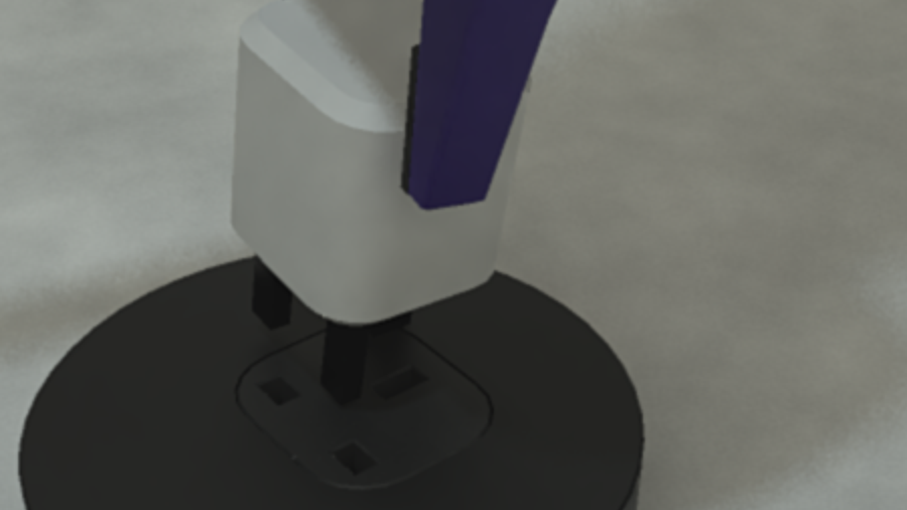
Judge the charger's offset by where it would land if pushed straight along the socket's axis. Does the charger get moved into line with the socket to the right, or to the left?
right
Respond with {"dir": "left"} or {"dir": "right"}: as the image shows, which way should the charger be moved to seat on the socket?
{"dir": "right"}
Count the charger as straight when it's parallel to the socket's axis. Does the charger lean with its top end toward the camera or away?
toward
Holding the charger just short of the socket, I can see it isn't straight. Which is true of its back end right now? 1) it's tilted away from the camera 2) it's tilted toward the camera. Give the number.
2
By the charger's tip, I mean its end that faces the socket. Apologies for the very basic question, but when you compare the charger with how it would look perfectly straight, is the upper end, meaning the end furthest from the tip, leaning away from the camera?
No
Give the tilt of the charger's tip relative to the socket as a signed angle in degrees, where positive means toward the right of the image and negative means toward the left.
-8°
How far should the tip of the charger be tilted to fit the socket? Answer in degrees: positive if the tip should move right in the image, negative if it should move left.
+8°
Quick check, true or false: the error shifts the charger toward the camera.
False
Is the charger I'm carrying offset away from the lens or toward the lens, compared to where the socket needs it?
It's offset away from the lens.
